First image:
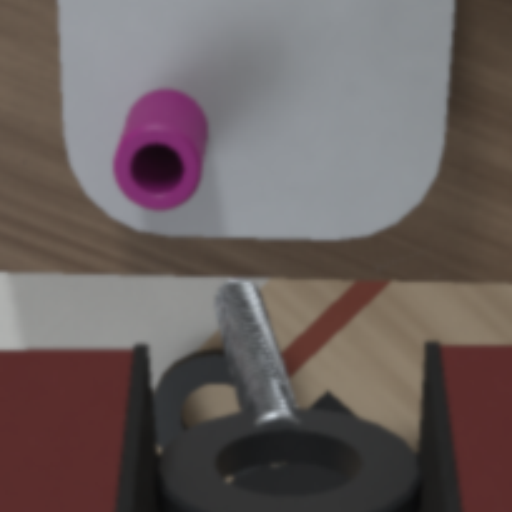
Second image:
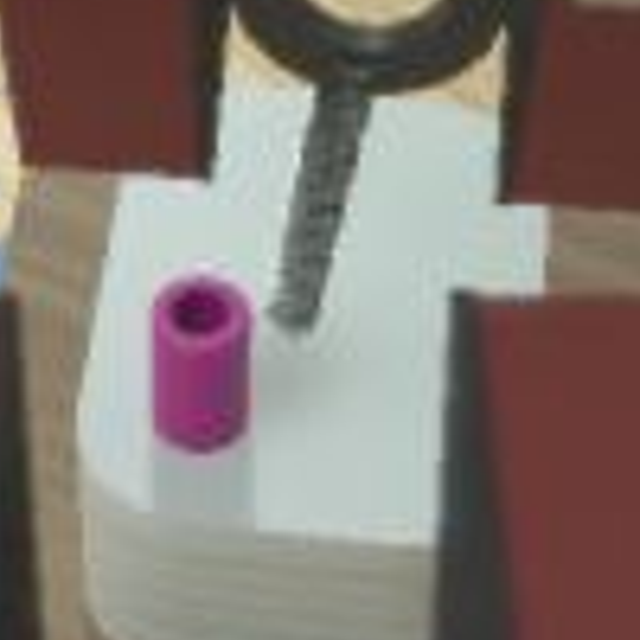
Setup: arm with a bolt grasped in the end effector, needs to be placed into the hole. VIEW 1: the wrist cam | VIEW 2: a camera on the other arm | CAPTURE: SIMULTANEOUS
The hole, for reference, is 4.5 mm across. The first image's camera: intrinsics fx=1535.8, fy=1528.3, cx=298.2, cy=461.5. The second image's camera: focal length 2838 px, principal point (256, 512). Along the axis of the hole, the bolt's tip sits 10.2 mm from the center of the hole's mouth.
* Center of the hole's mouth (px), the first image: (157, 169)
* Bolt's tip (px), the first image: (237, 300)
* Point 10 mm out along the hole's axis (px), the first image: (148, 206)
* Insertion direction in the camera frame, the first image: [-0.01, -0.46, 0.89]
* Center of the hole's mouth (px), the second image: (200, 311)
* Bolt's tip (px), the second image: (289, 315)
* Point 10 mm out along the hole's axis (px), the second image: (201, 222)
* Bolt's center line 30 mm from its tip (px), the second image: (365, 4)
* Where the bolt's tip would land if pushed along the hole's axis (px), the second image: (285, 404)
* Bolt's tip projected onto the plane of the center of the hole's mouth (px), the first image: (240, 257)
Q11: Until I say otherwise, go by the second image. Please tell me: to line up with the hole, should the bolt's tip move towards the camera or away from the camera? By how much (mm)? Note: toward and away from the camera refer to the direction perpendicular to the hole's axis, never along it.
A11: Away, 8 mm
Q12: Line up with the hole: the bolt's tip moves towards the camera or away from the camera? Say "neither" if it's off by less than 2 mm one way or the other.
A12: Away
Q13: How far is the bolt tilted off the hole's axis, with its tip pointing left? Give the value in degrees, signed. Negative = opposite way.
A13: +7.1
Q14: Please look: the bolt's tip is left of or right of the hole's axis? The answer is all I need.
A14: Right
